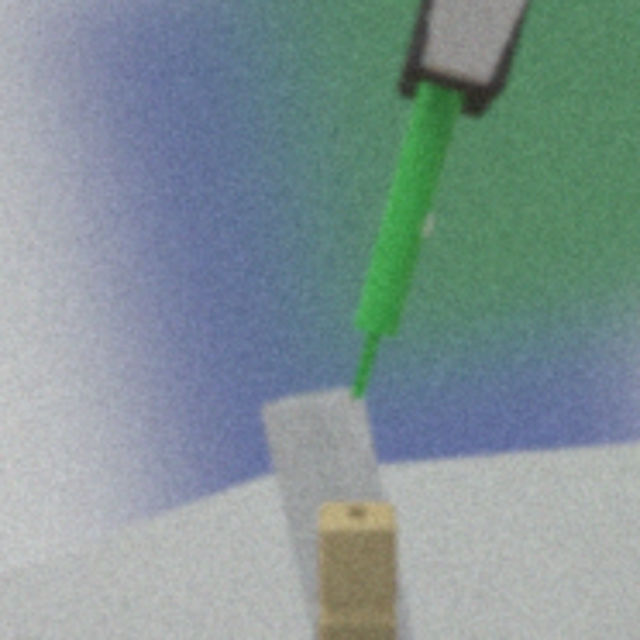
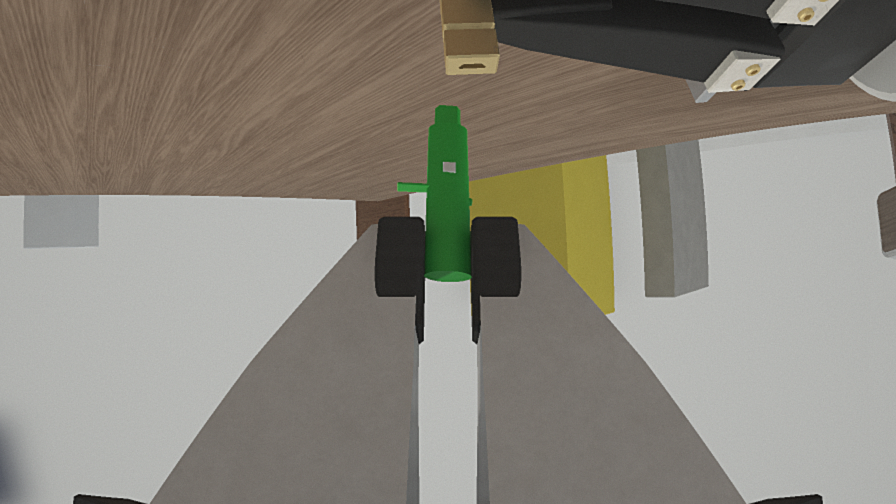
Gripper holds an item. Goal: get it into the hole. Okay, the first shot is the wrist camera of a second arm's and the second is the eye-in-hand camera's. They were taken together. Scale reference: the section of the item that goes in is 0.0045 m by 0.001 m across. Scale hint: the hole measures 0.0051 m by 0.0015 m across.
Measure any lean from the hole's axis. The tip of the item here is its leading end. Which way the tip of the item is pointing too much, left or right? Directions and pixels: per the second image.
It points too much to the right.
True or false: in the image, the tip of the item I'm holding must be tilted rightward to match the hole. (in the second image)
False
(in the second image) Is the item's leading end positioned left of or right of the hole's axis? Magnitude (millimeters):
left, 5.1 mm
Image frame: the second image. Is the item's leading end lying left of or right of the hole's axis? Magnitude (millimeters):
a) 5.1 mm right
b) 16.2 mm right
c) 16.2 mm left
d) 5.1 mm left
d
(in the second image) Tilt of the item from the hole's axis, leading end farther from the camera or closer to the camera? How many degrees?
farther, 16°
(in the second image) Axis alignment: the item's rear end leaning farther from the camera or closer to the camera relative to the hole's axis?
closer
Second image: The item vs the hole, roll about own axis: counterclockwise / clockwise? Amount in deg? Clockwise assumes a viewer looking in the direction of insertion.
clockwise, 5°
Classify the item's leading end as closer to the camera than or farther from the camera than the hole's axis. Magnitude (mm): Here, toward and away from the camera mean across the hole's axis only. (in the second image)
closer, 0.4 mm
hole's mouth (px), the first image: (357, 512)
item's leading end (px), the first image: (356, 397)
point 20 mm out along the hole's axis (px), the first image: (357, 261)
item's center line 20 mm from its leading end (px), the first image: (423, 159)
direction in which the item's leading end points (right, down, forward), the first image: [-0.27, 0.95, 0.13]
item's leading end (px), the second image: (447, 107)
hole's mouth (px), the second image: (472, 66)
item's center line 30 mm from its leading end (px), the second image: (447, 259)
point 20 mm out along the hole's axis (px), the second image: (483, 164)
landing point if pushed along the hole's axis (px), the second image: (444, 67)
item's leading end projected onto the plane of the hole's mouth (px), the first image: (356, 500)
